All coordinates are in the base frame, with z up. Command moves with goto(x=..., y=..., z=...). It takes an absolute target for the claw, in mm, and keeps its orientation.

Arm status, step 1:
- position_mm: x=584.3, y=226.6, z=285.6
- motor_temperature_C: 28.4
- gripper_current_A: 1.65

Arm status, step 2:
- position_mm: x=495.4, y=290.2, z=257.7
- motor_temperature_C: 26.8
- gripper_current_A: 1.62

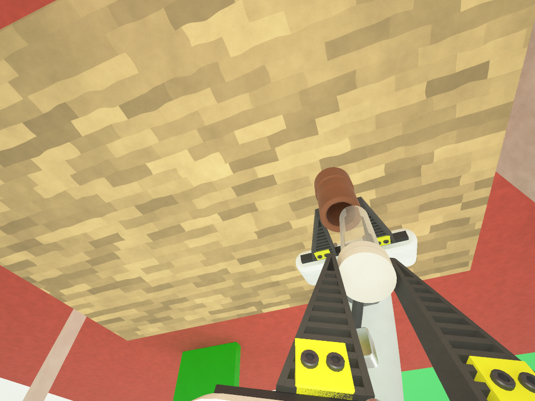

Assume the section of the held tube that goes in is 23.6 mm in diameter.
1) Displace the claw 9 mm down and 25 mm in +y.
goto(x=495.4, y=315.2, z=248.7)
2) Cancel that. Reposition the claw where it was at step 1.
goto(x=584.3, y=226.6, z=285.6)
